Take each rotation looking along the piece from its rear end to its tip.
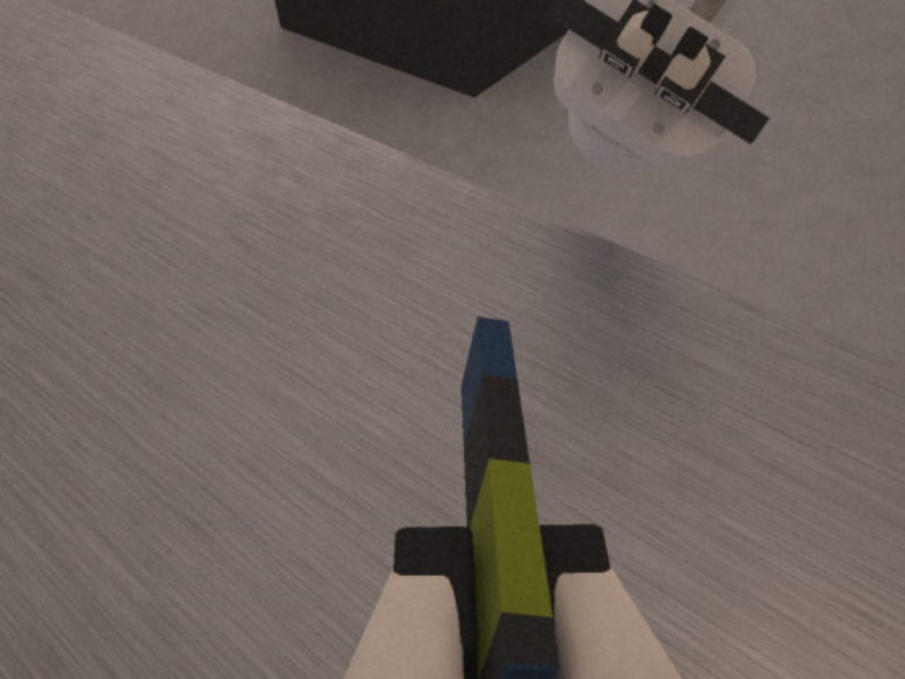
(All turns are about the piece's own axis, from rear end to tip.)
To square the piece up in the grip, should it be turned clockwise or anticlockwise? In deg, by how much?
anticlockwise, 11°
